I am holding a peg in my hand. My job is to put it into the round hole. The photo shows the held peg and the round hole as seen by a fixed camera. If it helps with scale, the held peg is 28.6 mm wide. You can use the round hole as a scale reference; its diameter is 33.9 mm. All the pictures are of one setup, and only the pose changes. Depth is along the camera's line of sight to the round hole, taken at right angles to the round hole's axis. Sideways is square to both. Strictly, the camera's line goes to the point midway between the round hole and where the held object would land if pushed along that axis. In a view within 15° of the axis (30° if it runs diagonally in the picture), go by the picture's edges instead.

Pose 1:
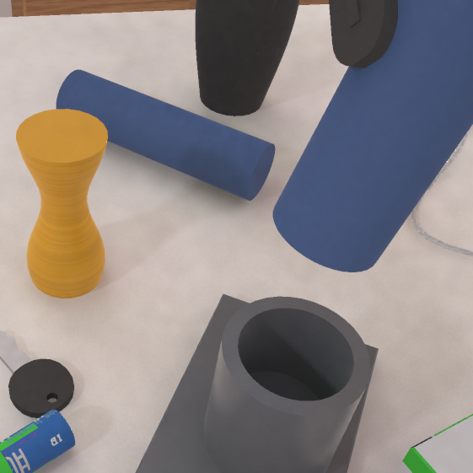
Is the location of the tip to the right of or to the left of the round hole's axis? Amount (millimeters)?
left, 2 mm
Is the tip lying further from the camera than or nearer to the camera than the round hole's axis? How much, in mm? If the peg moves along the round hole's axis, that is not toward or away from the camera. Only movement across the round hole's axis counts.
further, 3 mm
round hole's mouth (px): [295, 351]
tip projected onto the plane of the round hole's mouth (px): [290, 341]

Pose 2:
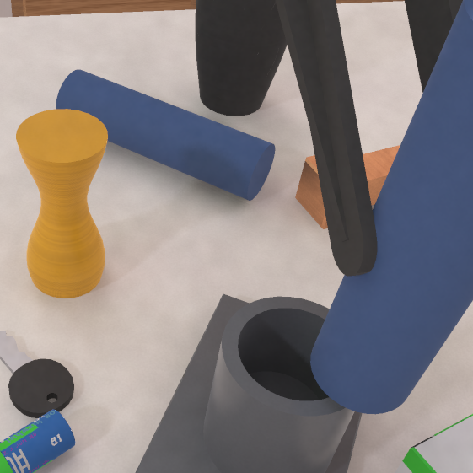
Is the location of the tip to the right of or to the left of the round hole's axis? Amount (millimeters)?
right, 18 mm
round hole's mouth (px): [295, 351]
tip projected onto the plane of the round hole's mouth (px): [358, 373]
